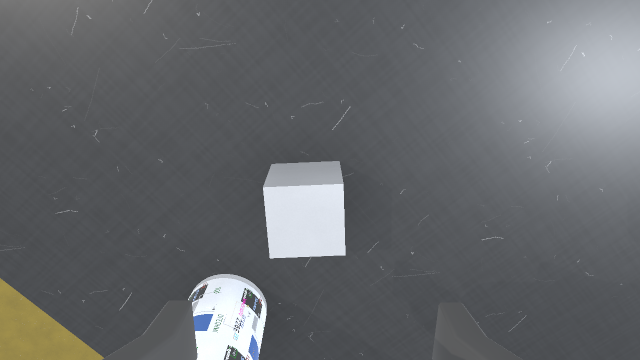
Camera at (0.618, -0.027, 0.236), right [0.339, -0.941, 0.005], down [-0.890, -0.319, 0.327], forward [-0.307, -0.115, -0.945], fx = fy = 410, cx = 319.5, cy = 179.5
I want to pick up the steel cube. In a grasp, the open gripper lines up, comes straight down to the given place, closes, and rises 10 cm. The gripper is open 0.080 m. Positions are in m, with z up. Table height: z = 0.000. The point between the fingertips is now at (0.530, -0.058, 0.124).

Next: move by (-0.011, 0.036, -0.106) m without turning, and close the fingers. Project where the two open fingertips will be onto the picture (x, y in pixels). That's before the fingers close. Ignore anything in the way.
(181, 204) and (320, 205)

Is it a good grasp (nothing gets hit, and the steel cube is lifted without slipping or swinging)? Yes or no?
No

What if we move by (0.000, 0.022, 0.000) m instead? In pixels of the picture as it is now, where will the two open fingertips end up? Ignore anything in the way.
(129, 312) and (374, 313)

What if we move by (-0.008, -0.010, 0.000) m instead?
(219, 357) and (453, 358)

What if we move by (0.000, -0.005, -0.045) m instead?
(235, 264) and (417, 265)

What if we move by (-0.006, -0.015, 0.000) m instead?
(233, 357) and (467, 358)

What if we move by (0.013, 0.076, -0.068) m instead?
(81, 163) and (256, 164)

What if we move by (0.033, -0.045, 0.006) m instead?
(360, 300) and (621, 302)

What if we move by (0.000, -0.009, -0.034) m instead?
(240, 280) and (433, 282)
